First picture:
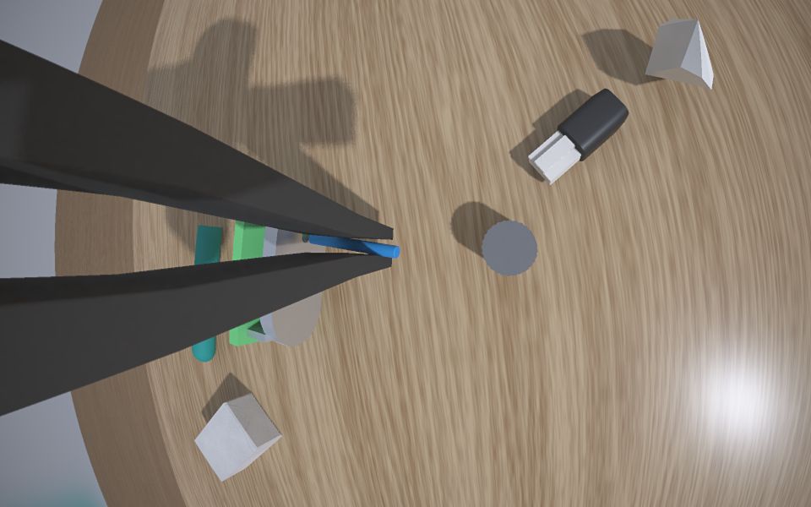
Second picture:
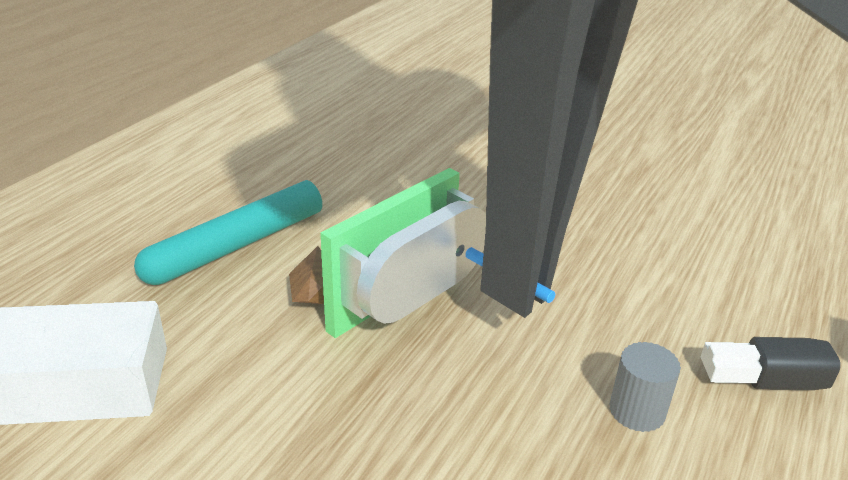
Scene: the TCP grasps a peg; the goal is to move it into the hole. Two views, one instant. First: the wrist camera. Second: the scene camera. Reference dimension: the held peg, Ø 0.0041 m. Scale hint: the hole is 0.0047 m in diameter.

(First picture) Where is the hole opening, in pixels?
(305, 236)
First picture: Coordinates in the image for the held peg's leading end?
(311, 238)
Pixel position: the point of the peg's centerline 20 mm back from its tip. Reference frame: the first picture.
(355, 245)
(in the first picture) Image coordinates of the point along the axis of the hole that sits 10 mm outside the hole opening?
(327, 238)
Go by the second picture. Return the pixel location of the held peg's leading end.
(469, 252)
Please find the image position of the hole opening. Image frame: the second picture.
(460, 250)
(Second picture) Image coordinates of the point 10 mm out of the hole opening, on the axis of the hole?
(482, 263)
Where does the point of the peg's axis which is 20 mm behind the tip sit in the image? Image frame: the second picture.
(513, 276)
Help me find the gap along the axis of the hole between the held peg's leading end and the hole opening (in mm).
4.3
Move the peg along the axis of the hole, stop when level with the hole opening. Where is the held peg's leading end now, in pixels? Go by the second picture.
(459, 247)
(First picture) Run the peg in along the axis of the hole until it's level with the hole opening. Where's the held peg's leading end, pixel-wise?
(302, 237)
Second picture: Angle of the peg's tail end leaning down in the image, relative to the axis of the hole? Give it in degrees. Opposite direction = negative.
-1
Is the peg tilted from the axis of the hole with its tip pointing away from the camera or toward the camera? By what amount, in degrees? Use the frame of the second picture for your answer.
5° away
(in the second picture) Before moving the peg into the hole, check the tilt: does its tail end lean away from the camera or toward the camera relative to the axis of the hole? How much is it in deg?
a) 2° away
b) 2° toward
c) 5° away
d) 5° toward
d
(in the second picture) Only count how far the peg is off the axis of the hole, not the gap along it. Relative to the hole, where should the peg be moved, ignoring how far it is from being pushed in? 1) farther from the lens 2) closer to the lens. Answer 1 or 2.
1
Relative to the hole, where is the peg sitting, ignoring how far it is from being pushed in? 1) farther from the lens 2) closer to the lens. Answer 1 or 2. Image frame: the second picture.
2
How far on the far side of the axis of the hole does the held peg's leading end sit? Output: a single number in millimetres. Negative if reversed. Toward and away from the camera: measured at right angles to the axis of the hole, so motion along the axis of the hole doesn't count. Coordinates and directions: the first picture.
-1.6
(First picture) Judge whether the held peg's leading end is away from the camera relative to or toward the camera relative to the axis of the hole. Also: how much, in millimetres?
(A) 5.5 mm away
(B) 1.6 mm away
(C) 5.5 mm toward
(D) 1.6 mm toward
D
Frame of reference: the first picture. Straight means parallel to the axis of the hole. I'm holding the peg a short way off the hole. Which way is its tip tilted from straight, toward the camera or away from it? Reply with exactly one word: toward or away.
away
